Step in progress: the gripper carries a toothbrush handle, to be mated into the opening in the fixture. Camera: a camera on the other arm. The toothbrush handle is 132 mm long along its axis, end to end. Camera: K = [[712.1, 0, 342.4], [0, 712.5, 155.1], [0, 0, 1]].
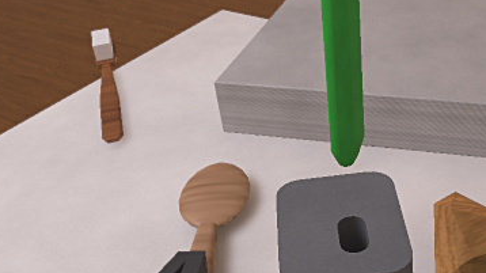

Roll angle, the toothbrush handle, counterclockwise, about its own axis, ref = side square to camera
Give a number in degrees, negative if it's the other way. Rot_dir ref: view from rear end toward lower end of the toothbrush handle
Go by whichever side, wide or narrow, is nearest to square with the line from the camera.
-19
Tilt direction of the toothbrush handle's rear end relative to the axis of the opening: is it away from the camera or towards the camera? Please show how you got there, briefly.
If it were straight, the toothbrush handle would be seen about 55° from end-on
It's seen about 59° from end-on
Its rear end leans 59 - 55 = 4° away from the camera, so its lower end points towards the camera
=> Away
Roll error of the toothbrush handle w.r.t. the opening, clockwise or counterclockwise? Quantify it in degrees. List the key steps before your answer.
Across its lower end, its midline runs from (341, 157) to (355, 159)
Matched to the opening, that would run from (341, 159) to (356, 157)
So it's rolled about 23° clockwise
=> Clockwise, 23°
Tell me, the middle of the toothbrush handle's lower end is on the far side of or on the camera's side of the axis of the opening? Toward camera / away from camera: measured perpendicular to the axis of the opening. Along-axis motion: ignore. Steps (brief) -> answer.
Lower end at (348, 158), opening at (353, 233)
Gap along the axis ≈ 19.7 mm
Pushed straight in, it lands at (354, 226)
Its miss has a component of 7.3 px away from the camera
Scale that way ≈ 2.74 px/mm
Offset = 7.3 / 2.74 = 2.7 mm
=> Far side
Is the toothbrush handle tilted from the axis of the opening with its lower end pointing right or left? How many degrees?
Left, 1°
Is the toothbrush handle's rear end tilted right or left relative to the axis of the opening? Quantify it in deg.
Right, 1°
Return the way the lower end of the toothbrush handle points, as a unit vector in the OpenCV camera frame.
[0.05, 0.86, 0.51]
